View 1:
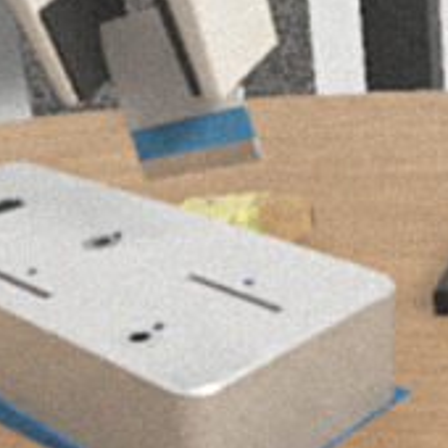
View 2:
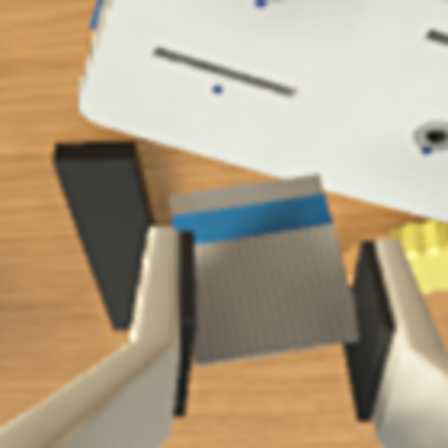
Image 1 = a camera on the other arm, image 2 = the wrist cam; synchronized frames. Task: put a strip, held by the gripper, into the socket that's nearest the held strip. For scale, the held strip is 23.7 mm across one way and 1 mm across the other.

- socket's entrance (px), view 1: (232, 291)
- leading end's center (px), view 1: (202, 170)
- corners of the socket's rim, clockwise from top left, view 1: (182, 276), (191, 271), (286, 307), (277, 312)
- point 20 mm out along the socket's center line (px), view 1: (224, 188)
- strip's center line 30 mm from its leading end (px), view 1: (152, 9)
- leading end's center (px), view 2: (244, 186)
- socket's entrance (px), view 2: (225, 73)
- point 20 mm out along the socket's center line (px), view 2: (212, 165)
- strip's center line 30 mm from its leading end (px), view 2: (279, 352)
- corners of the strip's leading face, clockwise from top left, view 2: (168, 195), (319, 172), (319, 176), (169, 199)
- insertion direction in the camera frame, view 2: [0.08, -0.66, 0.74]
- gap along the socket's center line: 2.22 cm
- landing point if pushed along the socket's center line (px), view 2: (256, 82)
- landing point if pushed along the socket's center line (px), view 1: (211, 283)

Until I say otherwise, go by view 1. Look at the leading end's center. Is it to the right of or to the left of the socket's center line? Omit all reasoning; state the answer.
left

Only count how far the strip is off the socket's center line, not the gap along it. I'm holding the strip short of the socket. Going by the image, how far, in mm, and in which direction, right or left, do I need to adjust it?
3.7 mm, right

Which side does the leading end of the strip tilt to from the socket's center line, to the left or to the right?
right

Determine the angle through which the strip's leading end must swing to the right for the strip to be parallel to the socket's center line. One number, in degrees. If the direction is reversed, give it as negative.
-13.0

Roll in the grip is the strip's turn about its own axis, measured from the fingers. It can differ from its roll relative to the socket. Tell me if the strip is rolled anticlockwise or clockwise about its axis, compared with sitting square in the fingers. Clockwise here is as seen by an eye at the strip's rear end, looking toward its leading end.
anticlockwise

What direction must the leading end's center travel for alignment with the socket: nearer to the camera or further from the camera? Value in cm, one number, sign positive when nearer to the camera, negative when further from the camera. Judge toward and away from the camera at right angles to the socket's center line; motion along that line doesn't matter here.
0.41

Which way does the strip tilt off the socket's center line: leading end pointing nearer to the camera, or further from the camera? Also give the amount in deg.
nearer, 6.1°

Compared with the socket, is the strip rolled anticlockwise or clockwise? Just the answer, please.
anticlockwise
